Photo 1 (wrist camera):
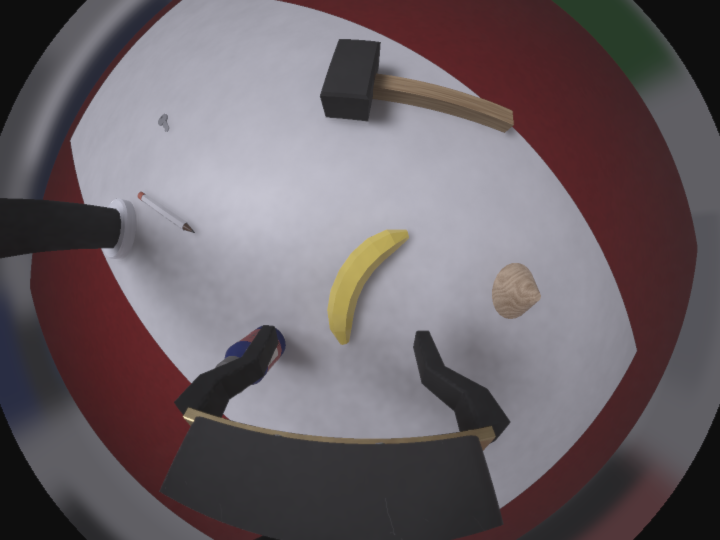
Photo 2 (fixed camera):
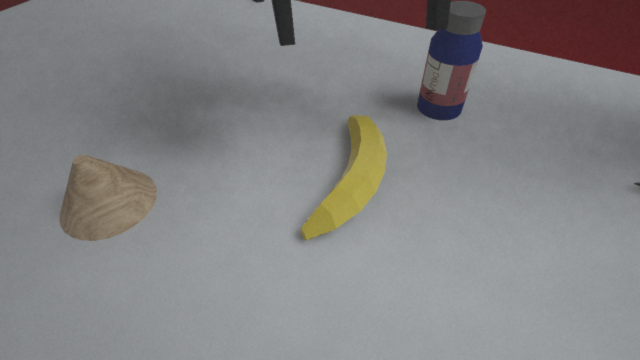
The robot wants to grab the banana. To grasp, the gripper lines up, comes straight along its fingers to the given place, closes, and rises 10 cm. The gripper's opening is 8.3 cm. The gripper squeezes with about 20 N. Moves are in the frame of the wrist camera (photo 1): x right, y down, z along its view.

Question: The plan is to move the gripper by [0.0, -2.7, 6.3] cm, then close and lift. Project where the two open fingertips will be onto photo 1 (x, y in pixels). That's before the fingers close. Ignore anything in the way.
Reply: [300, 284] and [398, 287]

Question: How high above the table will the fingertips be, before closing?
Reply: 3.0 cm

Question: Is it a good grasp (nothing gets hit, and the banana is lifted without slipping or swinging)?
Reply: No.

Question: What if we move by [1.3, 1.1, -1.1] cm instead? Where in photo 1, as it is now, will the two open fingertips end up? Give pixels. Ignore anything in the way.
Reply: [293, 360] and [438, 362]

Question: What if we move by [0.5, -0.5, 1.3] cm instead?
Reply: [289, 323] and [417, 327]

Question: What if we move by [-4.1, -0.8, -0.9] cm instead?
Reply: [212, 321] and [343, 332]

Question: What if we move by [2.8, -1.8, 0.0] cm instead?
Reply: [320, 308] and [458, 309]
